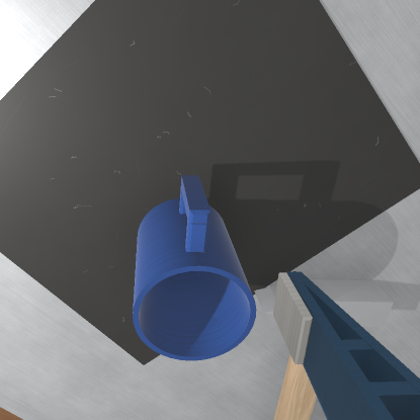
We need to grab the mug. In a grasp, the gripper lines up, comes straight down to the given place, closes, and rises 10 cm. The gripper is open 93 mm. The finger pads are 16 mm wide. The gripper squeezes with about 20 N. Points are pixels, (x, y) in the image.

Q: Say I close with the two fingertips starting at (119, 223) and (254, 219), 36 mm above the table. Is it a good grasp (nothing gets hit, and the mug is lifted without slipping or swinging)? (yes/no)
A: yes
